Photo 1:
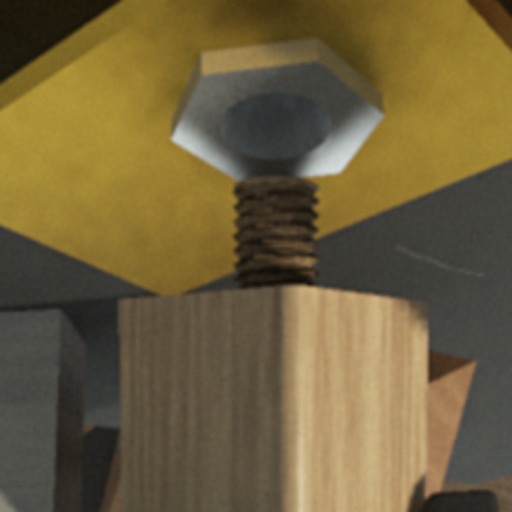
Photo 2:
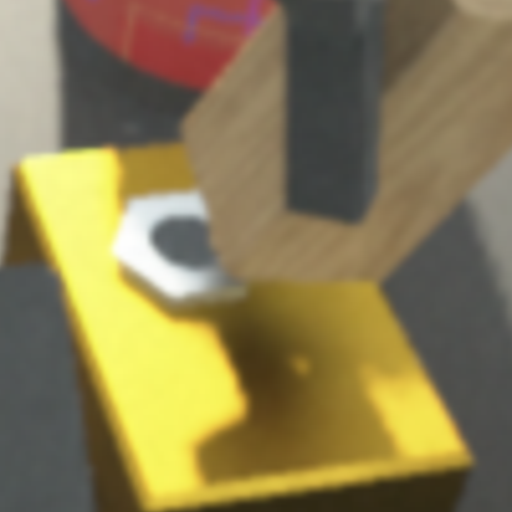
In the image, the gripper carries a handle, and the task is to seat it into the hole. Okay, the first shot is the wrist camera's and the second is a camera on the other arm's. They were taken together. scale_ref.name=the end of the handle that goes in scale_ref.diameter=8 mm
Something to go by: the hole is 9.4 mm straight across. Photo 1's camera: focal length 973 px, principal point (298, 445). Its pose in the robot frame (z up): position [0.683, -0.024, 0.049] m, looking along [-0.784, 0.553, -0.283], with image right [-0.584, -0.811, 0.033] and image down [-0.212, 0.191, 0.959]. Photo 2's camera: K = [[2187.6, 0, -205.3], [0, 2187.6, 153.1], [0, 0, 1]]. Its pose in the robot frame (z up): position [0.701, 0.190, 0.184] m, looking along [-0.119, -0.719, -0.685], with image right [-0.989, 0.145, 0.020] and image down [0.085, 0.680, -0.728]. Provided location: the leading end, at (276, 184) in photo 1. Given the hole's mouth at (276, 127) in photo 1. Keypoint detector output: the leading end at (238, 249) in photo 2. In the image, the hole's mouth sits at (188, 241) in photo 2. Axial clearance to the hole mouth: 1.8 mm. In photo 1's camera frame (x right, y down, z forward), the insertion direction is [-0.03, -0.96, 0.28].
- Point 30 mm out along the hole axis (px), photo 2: (227, 48)
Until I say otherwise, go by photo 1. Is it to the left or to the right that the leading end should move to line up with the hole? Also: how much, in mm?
0.2 mm right
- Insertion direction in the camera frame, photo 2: [-0.02, 0.73, 0.68]
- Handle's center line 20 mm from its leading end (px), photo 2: (322, 154)
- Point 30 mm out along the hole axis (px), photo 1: (286, 472)
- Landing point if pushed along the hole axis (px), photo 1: (275, 167)
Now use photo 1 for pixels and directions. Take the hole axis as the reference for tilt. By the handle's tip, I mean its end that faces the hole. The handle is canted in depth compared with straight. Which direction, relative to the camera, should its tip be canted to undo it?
Away from the camera
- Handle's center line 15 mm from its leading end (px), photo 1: (276, 353)
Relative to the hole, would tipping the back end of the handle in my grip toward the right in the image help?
Yes
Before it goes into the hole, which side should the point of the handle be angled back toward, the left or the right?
It should be angled back toward the left.
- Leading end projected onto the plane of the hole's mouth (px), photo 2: (236, 260)
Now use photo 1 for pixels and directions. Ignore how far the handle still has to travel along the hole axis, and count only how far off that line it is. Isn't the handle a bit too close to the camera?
No
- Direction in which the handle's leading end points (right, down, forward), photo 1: [0.00, -1.00, -0.06]
